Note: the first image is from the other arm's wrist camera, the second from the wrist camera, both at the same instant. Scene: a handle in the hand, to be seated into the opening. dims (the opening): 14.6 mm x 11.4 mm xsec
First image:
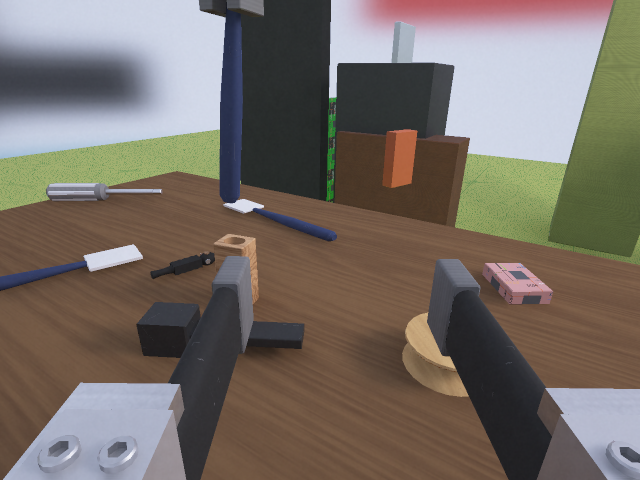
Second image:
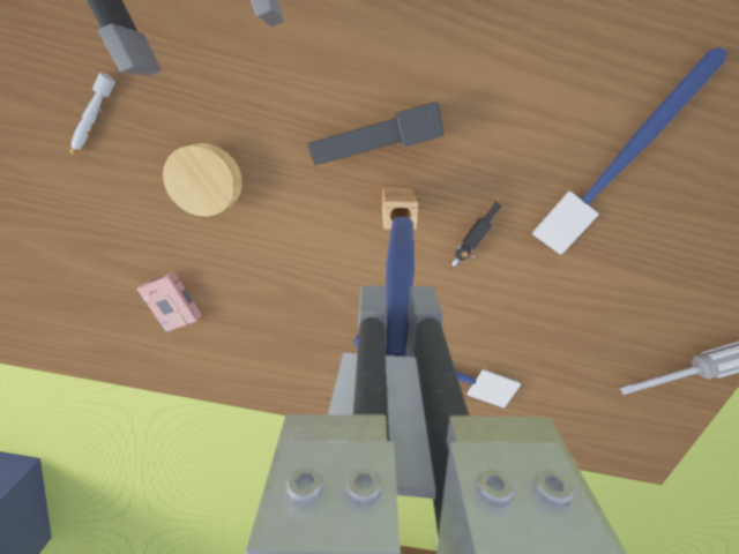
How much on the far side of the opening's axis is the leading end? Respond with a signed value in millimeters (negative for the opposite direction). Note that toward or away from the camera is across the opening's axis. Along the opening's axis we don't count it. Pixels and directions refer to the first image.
-3.3

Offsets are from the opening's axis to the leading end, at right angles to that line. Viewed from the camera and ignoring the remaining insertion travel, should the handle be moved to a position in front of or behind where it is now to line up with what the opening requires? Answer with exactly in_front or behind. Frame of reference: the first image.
behind

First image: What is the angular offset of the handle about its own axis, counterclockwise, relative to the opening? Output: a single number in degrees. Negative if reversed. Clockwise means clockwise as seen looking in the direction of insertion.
0

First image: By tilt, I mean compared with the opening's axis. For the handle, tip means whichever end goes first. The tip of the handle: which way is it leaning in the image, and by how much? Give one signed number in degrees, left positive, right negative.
6°

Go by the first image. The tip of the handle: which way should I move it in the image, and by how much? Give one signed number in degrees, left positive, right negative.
-6°

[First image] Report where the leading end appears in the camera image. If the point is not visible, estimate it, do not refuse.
(229, 201)

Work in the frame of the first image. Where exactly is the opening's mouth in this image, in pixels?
(234, 240)

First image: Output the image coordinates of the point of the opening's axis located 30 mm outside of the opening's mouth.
(230, 197)

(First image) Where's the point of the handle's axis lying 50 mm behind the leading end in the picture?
(231, 117)

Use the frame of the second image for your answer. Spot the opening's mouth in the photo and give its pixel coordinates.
(400, 215)

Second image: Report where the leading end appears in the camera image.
(402, 222)

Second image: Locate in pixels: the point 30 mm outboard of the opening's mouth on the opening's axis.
(404, 229)

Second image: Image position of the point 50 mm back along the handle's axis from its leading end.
(400, 258)

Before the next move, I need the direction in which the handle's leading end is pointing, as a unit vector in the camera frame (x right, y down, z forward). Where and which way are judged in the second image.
[0.09, -0.44, 0.90]

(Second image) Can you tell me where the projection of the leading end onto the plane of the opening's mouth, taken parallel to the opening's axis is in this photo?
(399, 210)

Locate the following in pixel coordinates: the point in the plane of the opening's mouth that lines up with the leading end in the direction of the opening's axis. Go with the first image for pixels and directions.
(232, 242)
